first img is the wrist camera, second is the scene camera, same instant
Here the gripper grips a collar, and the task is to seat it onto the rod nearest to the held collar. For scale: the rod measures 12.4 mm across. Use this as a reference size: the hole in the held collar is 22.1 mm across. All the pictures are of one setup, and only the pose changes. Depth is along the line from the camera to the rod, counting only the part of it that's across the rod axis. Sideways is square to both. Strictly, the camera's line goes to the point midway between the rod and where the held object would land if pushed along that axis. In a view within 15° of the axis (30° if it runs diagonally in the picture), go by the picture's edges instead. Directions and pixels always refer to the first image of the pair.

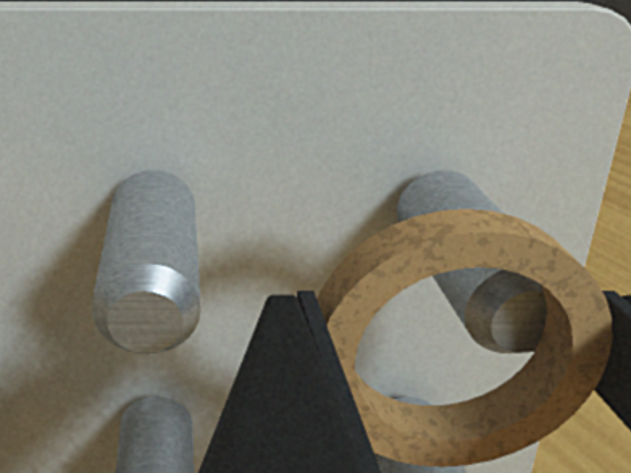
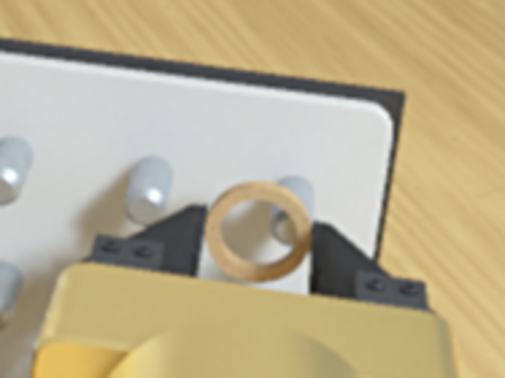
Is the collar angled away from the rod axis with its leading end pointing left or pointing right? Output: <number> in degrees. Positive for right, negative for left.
-0.2

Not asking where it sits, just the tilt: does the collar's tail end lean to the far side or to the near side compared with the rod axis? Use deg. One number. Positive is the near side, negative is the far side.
0.2
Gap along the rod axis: 0.2 mm

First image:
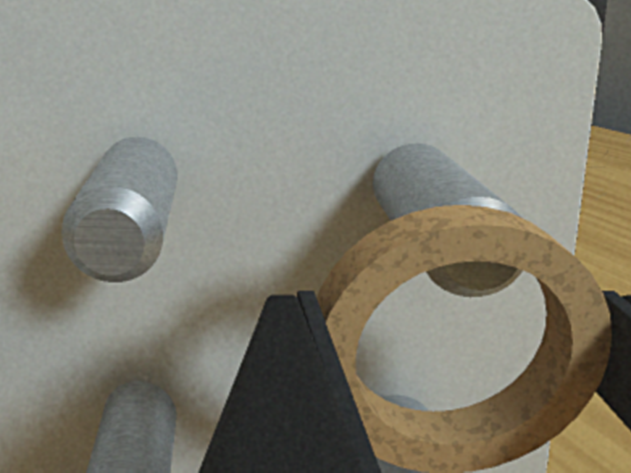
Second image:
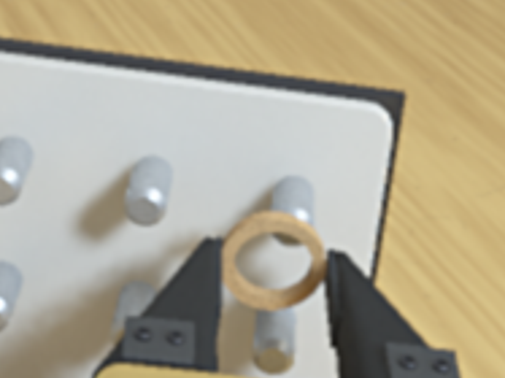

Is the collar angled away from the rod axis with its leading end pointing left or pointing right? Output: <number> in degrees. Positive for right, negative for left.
-0.6

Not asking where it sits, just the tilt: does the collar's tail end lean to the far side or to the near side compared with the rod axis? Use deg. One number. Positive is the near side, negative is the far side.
-6.4

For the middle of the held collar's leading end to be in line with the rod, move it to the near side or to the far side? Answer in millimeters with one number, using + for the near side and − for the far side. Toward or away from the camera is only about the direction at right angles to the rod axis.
2.9
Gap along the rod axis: 2.9 mm
